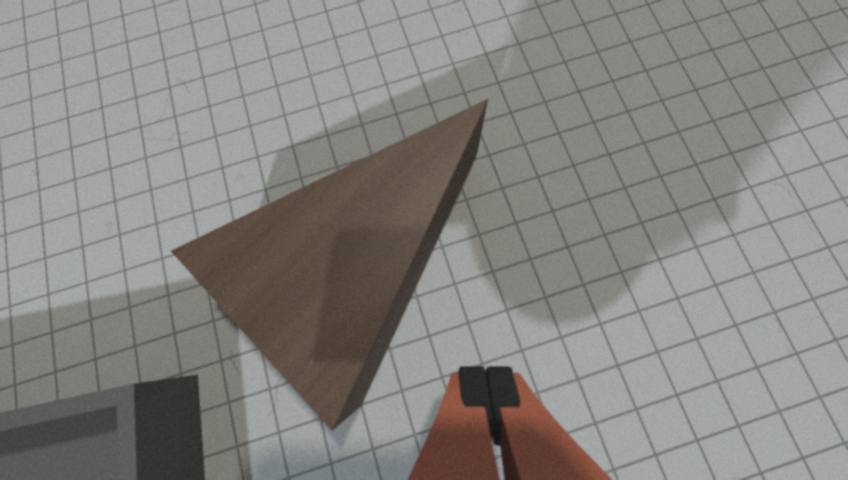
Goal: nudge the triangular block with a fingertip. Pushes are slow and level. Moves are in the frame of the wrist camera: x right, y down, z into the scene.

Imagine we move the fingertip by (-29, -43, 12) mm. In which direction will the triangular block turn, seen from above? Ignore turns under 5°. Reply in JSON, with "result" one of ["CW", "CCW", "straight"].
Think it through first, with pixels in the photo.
The push goes from (484, 378) to (362, 192).
In the photo, it goes mostly up.
The center of mass is at (349, 262). Projected to the push's height, it's at (340, 255).
The push's line passes right of the center of mass.
Pushing up, right of the center of mass, turns it counterclockwise.
Answer: {"result": "CCW"}
